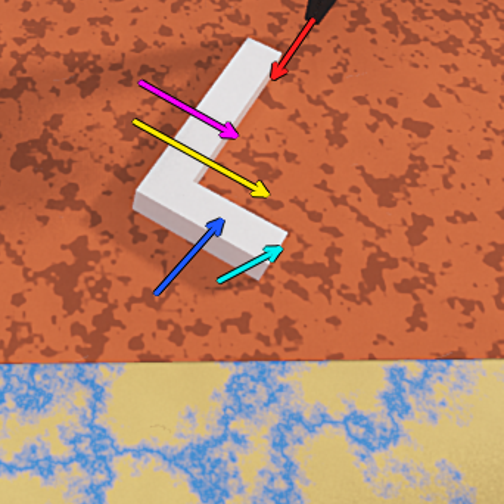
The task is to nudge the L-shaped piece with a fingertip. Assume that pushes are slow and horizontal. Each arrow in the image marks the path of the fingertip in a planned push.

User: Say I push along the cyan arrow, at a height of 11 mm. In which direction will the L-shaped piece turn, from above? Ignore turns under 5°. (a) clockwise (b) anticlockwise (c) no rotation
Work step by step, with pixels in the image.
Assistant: The push goes from [219, 280] to [279, 249].
In the image, it goes mostly right.
The center of mass is at [213, 156].
The push's line passes below the center of mass.
Pushing right, below the center of mass, turns it counterclockwise.
Answer: b
